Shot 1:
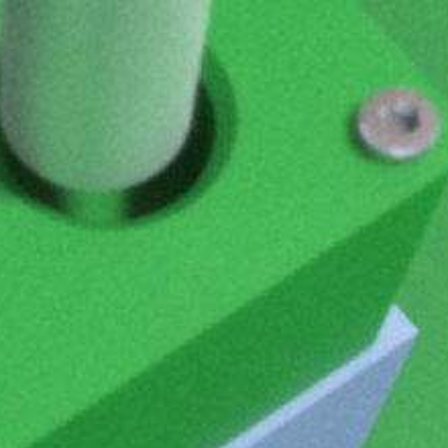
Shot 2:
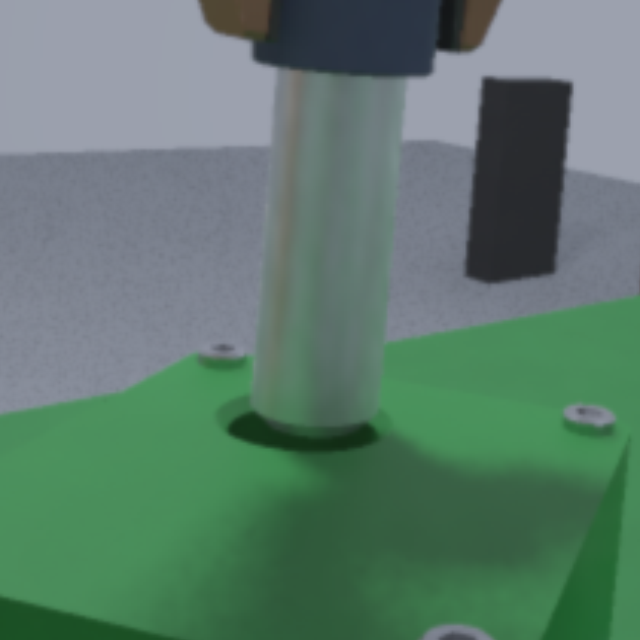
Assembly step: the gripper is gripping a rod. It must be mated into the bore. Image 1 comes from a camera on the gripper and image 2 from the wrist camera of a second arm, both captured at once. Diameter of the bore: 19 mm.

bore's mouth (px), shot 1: (106, 114)
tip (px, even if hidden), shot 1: (94, 120)
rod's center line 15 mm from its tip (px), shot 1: (102, 11)
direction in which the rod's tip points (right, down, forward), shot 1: [0.00, 0.32, 0.95]
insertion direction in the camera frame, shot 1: [0.00, 0.32, 0.95]
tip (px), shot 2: (313, 419)
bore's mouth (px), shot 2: (304, 419)
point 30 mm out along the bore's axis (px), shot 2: (323, 183)
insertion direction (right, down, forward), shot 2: [-0.09, 0.99, 0.08]
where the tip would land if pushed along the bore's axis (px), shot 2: (313, 421)
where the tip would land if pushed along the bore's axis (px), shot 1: (94, 121)

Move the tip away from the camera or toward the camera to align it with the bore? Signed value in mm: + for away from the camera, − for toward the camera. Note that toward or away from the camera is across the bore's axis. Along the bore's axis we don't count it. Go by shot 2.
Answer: 0.5

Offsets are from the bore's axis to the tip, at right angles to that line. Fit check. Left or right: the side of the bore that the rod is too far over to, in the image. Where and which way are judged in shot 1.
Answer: Left
